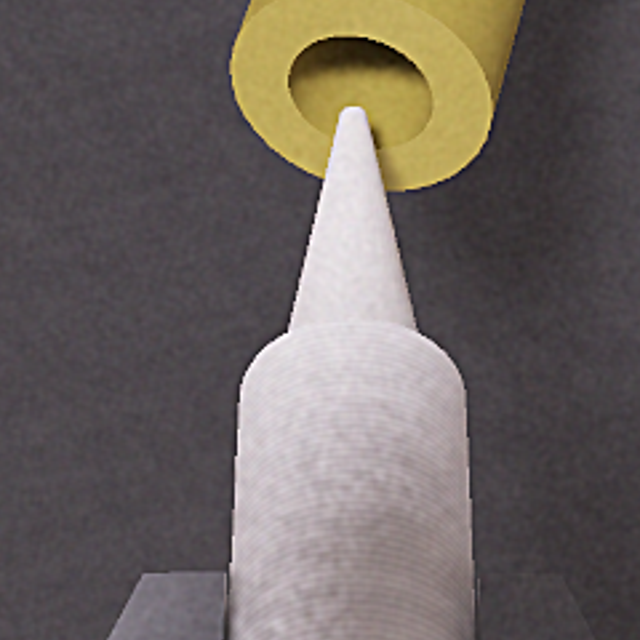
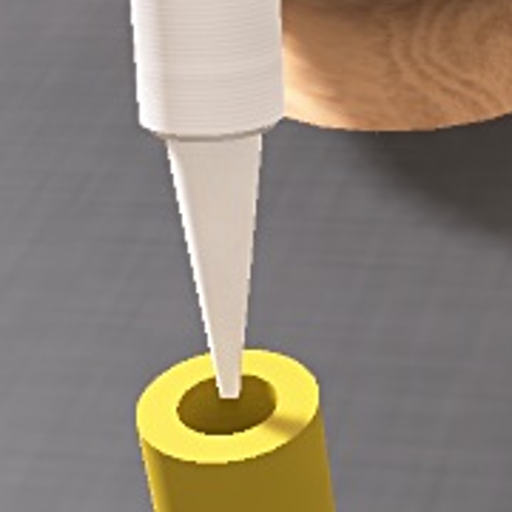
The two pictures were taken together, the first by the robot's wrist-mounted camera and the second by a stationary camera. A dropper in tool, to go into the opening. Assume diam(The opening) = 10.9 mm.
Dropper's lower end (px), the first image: (353, 117)
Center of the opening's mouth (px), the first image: (360, 93)
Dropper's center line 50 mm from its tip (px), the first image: (351, 635)
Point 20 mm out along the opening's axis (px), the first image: (295, 294)
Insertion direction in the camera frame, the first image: [0.22, -0.80, 0.55]
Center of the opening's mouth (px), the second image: (227, 403)
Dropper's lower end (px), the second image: (229, 394)
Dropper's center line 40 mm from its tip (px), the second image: (206, 19)
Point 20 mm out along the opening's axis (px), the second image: (200, 245)
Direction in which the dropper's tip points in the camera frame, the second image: [0.04, 0.94, 0.35]
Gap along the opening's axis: 2 mm
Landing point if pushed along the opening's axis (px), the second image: (231, 407)
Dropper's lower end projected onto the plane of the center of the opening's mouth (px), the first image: (358, 102)

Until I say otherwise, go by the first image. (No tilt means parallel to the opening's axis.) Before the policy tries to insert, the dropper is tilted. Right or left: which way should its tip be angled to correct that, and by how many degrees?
Right, 11 degrees

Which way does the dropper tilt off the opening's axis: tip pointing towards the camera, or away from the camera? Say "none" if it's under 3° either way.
Away

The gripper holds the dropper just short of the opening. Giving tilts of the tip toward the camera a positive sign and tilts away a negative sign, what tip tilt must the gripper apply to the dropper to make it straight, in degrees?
+10°

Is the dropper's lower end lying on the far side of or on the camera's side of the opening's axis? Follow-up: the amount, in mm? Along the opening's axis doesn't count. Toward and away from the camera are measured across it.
Far side, 1 mm

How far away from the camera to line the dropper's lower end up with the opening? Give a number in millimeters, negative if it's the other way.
-1

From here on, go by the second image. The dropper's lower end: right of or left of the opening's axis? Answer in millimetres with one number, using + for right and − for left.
0
